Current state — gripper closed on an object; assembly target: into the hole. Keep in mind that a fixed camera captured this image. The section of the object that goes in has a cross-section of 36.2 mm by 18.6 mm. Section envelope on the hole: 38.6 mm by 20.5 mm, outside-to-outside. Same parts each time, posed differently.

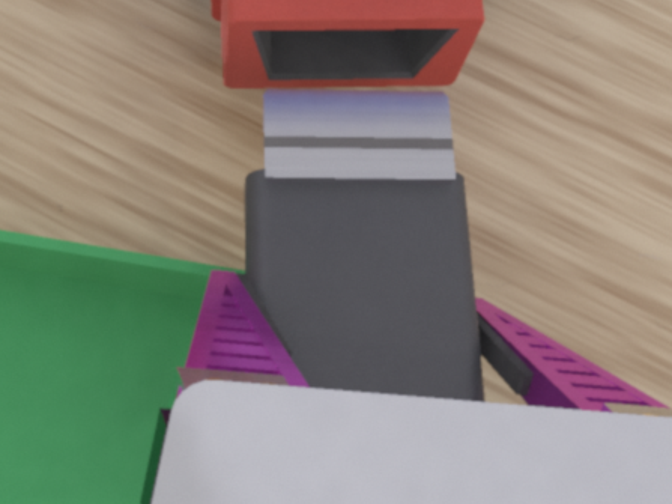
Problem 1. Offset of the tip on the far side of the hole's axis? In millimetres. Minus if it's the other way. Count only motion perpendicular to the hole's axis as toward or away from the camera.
+3

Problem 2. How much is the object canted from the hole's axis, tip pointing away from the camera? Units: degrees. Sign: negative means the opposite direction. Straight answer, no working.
+3

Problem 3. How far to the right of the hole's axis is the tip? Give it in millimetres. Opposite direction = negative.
-1

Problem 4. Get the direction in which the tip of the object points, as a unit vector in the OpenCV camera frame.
[0.00, -0.90, 0.43]

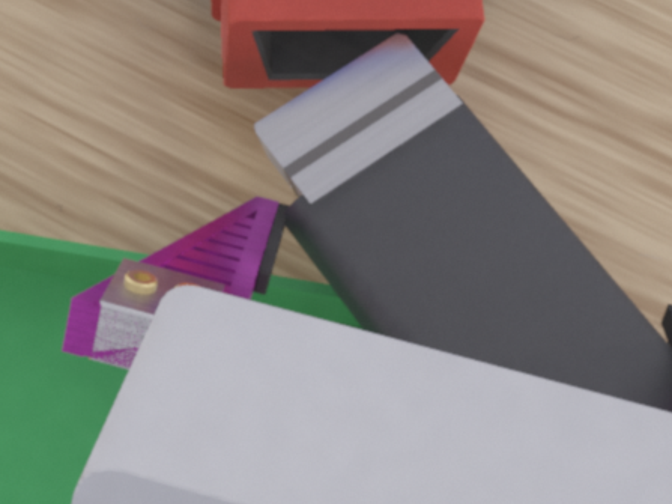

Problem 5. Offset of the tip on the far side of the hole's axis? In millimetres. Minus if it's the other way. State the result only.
-2

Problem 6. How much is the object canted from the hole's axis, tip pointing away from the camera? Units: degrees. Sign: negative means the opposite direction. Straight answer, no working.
-5

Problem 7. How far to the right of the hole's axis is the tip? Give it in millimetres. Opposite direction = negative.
-6

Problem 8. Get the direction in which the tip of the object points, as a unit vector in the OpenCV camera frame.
[-0.57, -0.76, 0.32]

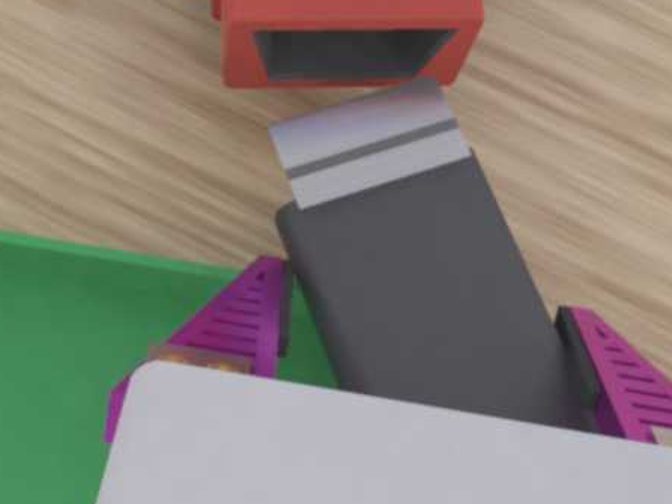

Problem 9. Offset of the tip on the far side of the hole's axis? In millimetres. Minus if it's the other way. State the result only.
+9

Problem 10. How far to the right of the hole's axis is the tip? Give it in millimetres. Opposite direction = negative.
-2

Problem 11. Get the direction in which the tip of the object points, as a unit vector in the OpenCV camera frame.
[-0.32, -0.87, 0.37]

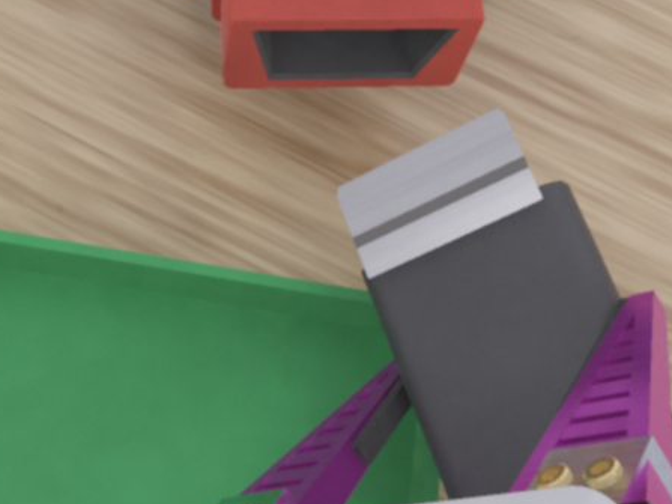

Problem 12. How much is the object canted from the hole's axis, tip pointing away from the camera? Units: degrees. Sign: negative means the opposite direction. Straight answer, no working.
-4

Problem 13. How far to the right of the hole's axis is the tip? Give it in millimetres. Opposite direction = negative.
+15

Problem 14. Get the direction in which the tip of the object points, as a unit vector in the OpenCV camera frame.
[-0.31, -0.89, 0.35]

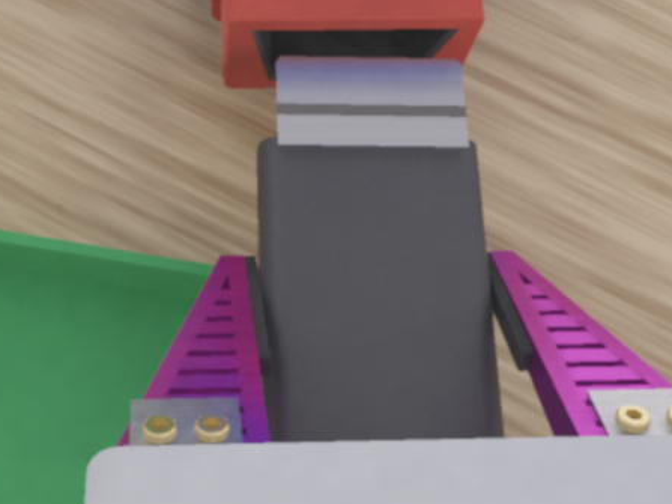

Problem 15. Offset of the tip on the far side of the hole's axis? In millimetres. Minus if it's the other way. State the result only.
+1

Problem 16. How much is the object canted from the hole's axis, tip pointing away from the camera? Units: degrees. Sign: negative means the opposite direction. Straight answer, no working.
+2

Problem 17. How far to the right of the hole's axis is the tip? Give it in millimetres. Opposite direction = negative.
+2

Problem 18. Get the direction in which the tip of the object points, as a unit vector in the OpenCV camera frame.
[0.00, -0.91, 0.41]

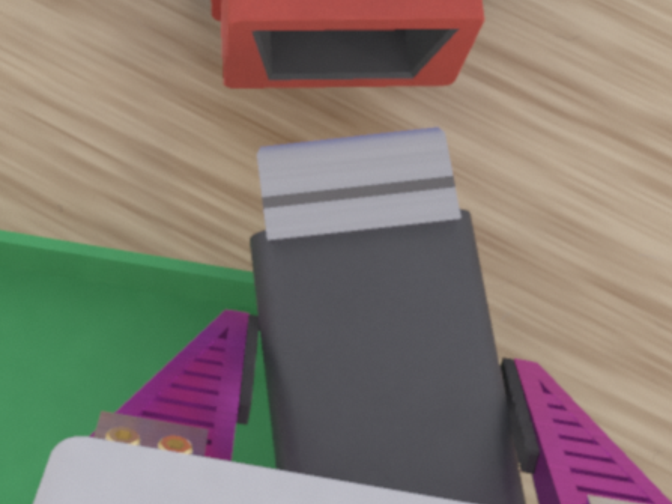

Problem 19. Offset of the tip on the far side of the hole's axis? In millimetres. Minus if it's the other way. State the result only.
+2

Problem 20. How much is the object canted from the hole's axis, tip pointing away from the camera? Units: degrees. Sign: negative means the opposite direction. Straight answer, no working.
0

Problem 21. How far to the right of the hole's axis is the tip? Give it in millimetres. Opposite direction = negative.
-2

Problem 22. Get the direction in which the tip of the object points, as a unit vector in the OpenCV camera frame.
[-0.09, -0.91, 0.40]
